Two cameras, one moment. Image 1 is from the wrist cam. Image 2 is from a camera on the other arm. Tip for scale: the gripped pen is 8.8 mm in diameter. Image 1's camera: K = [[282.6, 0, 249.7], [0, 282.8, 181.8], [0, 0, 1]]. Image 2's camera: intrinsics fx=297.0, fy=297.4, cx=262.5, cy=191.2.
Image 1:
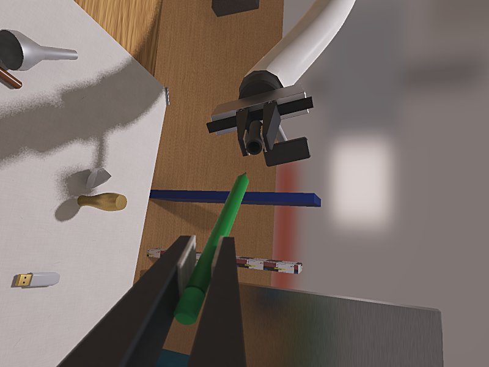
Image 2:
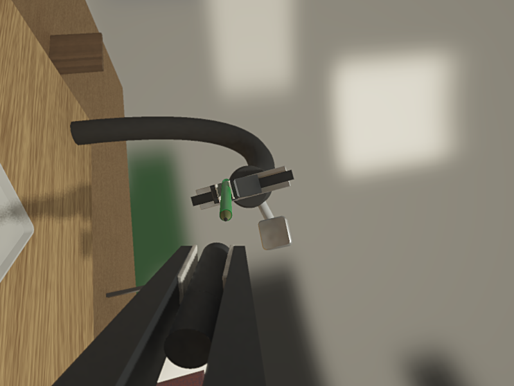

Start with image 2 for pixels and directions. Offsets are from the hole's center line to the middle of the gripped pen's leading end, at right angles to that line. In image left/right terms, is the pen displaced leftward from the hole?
Yes
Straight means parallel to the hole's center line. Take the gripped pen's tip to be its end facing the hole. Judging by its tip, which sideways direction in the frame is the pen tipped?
Right
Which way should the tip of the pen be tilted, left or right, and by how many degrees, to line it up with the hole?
Left, 5.7 degrees
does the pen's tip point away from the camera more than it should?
no
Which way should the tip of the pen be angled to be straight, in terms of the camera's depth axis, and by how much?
Away from the camera, 3.8°
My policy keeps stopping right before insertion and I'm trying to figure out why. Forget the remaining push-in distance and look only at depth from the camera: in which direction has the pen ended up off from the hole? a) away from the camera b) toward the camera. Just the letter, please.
a
